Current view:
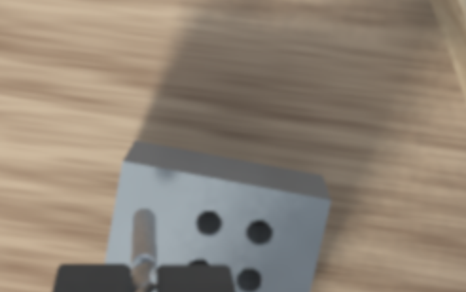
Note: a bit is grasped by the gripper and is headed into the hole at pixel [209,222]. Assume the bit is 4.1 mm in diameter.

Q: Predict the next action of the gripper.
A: Swing the bit's rear end 5° to the left and 3° toward the top of the picture, pivoting on its leading end. Shift the bit 11.2 mm to the right and 1.8 mm toward the bottom of the picture. Then guide it straight in.
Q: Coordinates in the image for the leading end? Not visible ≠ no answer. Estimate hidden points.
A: (144, 218)
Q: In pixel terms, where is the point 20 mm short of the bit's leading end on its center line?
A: (144, 253)
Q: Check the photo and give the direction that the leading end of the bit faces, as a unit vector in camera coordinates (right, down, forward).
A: [0.05, -0.31, 0.95]
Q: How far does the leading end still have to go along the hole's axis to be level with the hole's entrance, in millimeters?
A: Unclear from nearly end-on: probably 0 to 20 mm. A side view would settle it.
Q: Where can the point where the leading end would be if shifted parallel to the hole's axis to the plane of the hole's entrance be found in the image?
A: (147, 211)
